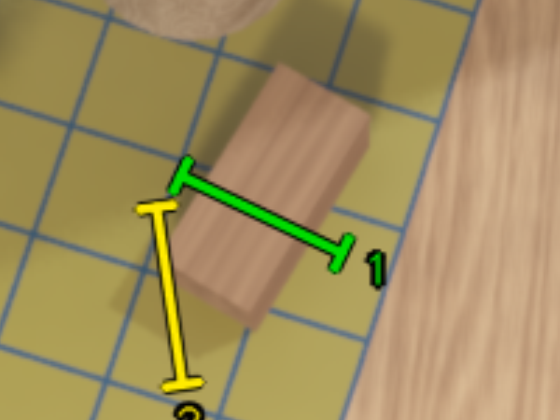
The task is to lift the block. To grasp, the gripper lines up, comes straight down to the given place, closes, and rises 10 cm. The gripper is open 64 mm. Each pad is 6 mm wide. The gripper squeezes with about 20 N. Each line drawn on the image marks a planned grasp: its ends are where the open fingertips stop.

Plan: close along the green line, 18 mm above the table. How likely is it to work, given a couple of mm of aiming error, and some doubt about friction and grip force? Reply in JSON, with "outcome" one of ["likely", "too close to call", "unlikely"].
{"outcome": "likely"}
